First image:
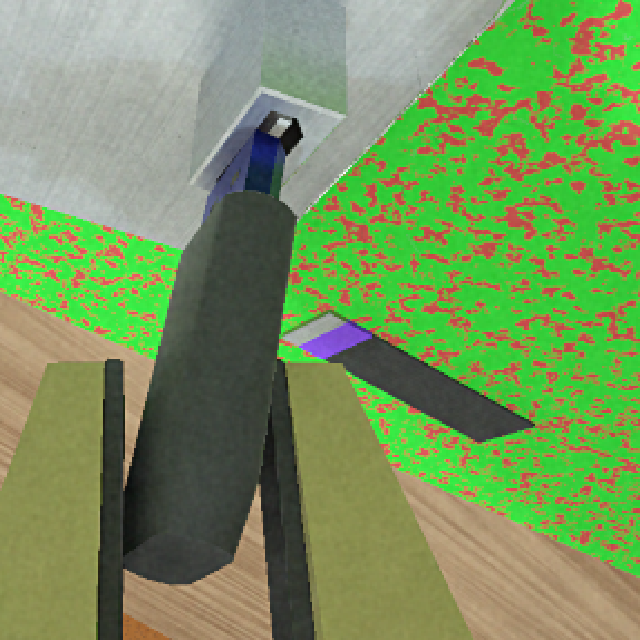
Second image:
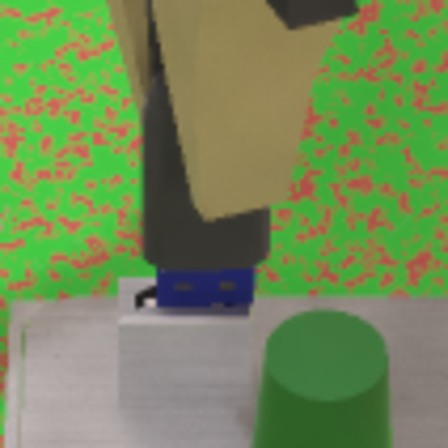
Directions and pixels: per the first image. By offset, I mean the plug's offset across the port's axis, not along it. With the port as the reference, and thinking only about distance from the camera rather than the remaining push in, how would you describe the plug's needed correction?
Closer to the camera
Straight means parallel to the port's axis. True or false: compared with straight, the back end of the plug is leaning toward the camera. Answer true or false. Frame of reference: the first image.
true
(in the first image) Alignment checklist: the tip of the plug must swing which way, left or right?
left
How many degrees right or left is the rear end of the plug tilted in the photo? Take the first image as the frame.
5° left.
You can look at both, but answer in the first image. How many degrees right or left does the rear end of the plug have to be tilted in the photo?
5° right.
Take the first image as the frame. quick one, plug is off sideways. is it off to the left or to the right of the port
to the left
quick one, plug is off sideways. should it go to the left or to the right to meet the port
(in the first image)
to the right
